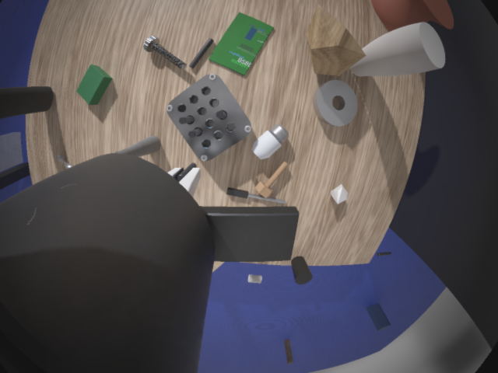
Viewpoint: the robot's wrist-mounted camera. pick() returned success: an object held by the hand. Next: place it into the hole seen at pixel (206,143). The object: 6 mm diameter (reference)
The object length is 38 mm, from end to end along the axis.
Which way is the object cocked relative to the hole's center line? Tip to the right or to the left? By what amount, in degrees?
1° left
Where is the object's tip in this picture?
[193, 166]
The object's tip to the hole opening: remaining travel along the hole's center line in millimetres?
Hard to tell when looking along the axis: roughly 9 to 28 mm. A look from the side would settle it.
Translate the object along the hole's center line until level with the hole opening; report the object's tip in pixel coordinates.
[198, 161]
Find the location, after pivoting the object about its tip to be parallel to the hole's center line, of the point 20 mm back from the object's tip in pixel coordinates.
[187, 172]
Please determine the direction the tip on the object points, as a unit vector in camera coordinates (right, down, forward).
[-0.01, -0.32, 0.95]
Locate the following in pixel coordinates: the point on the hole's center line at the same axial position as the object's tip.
[202, 146]
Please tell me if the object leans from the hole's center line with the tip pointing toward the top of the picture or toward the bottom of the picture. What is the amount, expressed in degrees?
1° down
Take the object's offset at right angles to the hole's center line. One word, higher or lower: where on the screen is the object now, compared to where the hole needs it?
lower
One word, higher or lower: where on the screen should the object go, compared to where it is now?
higher
